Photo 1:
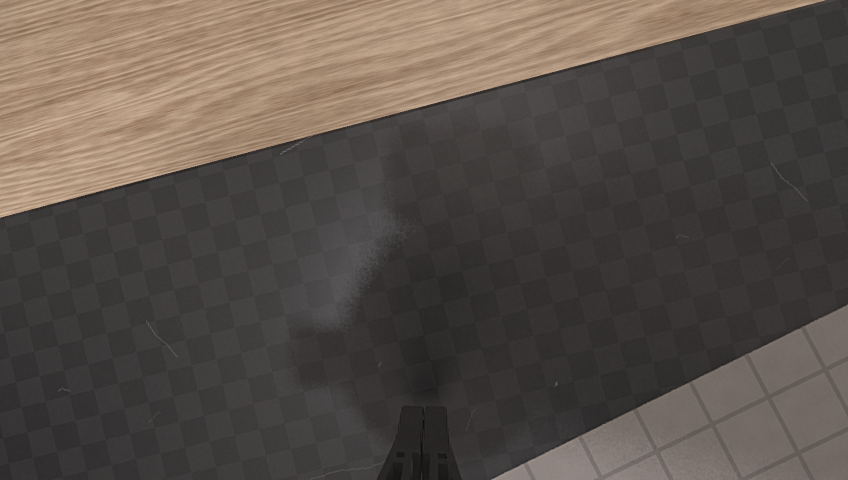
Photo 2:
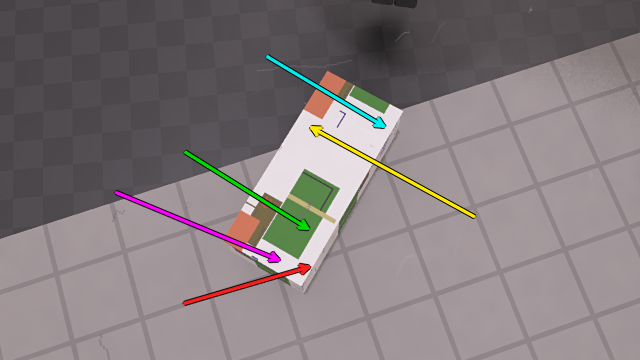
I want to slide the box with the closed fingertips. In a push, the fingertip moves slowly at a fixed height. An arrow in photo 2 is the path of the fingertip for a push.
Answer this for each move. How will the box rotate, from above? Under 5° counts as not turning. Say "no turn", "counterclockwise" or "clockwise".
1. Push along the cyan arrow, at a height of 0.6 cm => clockwise
